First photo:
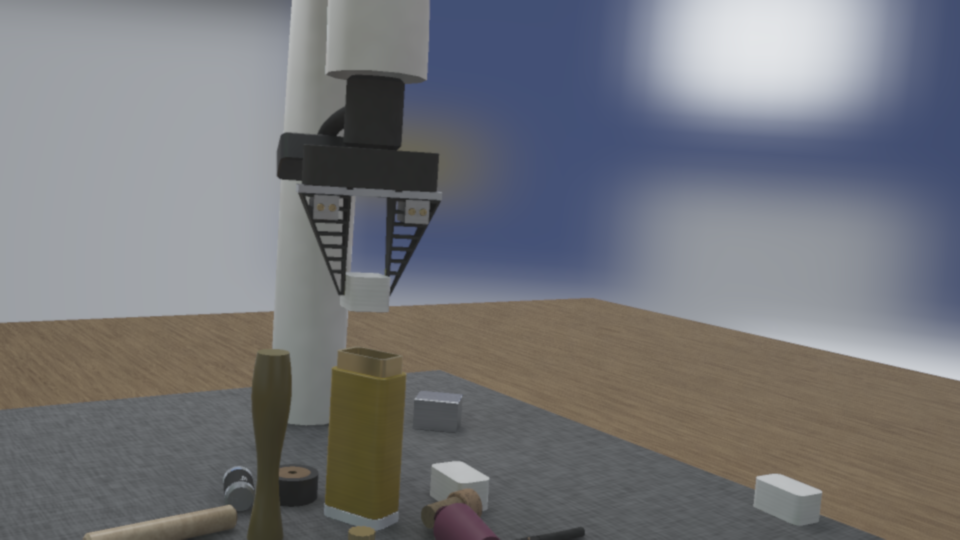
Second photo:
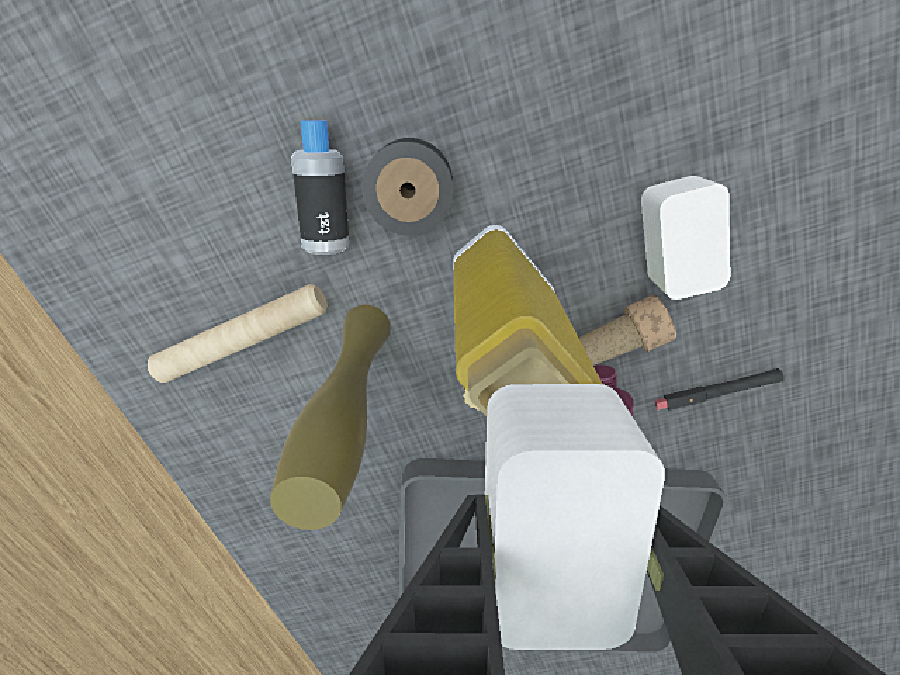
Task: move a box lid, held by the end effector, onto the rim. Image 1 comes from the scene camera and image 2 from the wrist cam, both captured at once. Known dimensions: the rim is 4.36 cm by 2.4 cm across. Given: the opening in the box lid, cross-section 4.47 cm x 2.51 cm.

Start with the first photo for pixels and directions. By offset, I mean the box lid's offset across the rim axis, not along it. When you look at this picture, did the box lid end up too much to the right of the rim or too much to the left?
left
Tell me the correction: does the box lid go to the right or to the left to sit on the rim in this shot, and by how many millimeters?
To the right, 6.2 millimeters
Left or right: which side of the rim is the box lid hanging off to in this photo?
left
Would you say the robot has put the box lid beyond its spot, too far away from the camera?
Yes
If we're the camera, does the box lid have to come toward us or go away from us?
toward us
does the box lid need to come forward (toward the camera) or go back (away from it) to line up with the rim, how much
forward, 4.8 mm
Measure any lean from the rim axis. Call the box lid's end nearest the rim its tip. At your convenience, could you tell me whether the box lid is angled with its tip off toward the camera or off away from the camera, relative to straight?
Toward
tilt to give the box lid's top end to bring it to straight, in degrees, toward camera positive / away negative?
+4°
